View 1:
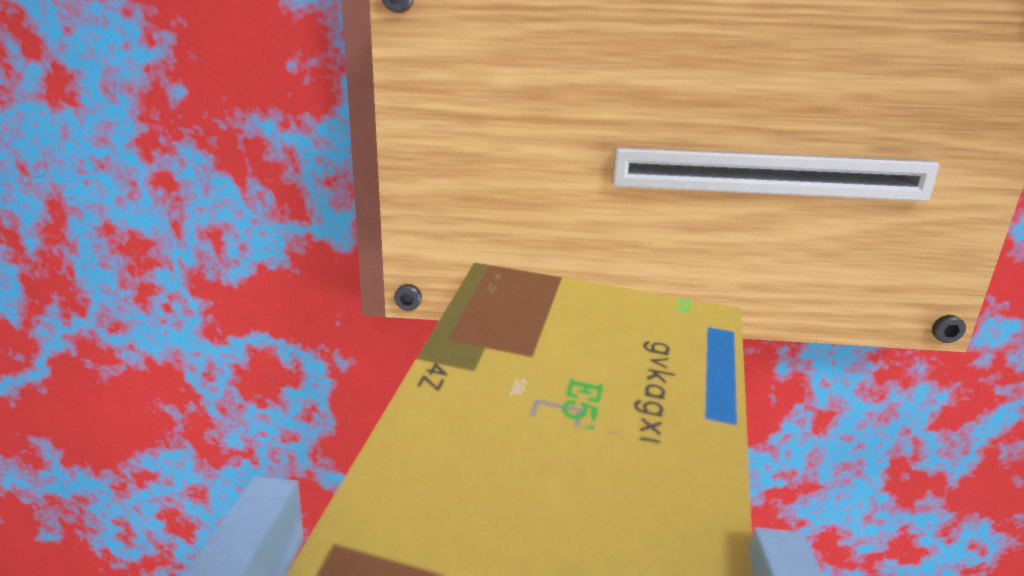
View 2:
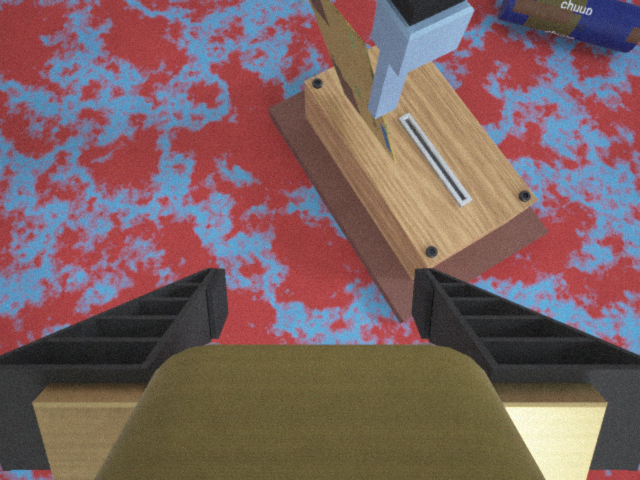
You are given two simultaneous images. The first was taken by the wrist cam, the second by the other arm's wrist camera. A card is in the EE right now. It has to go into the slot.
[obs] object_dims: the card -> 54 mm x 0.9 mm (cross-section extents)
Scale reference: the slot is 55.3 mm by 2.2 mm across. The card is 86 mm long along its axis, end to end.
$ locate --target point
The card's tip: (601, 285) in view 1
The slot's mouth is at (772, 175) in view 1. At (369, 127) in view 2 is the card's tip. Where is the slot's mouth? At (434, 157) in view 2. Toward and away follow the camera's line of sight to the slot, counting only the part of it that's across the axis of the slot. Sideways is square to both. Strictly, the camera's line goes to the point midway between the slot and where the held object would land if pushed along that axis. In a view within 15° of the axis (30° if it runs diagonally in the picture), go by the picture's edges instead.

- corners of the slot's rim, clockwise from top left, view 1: (630, 163), (921, 176), (918, 187), (629, 174)
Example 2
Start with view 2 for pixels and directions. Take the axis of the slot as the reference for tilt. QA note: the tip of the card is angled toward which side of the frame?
Right
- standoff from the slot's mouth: 5 mm
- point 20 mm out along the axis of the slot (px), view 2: (445, 139)
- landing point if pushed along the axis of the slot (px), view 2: (368, 131)
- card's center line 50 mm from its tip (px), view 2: (349, 65)
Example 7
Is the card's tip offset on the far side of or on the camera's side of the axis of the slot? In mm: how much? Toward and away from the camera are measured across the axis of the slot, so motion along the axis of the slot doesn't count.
0 mm
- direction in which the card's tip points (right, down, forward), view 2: [0.28, 0.30, 0.91]
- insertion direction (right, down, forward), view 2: [-0.01, 0.27, 0.96]
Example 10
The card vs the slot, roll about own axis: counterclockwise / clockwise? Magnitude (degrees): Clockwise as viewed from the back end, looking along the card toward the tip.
clockwise, 2 degrees
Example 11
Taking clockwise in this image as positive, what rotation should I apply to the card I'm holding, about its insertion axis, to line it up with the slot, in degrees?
-2°
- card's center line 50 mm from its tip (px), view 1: (546, 486)
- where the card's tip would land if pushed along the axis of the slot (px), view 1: (600, 276)
